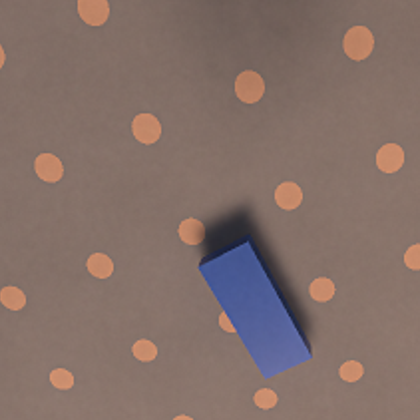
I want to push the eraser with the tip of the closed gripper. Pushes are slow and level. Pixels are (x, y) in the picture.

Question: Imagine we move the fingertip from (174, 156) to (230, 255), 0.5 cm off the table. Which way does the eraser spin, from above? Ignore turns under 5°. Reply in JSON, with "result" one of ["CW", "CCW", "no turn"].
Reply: {"result": "no turn"}
